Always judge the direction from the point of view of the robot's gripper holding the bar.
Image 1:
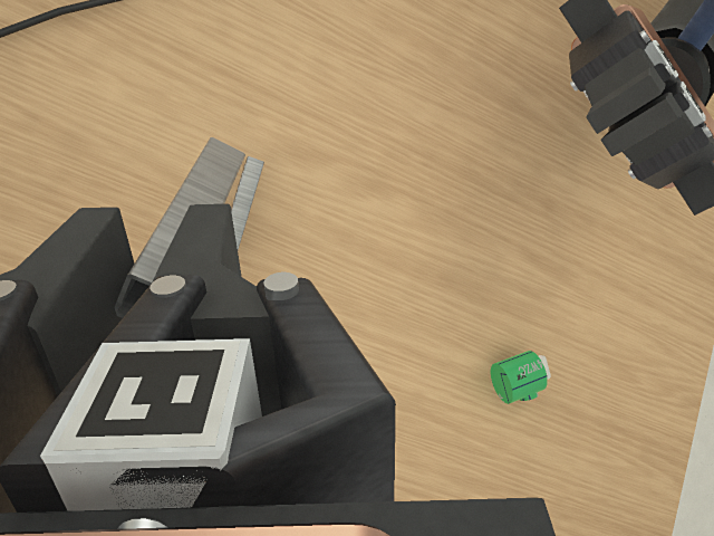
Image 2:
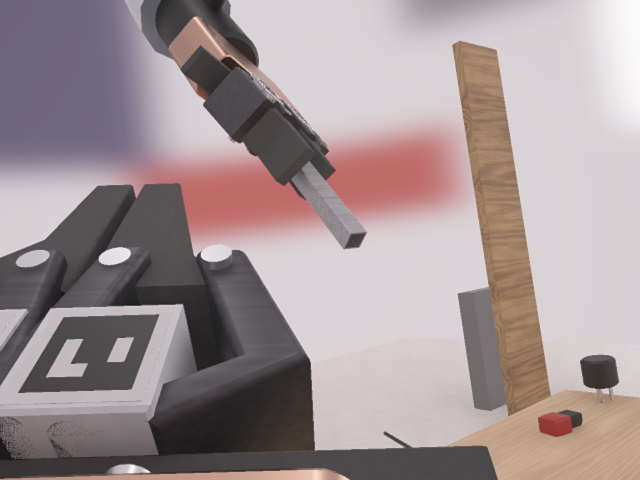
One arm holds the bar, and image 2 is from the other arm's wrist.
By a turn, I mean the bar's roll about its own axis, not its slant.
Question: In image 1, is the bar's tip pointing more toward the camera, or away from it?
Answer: away
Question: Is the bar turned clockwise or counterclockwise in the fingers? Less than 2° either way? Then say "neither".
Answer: clockwise
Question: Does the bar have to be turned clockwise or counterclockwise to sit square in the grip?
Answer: counterclockwise
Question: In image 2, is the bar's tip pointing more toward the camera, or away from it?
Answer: toward
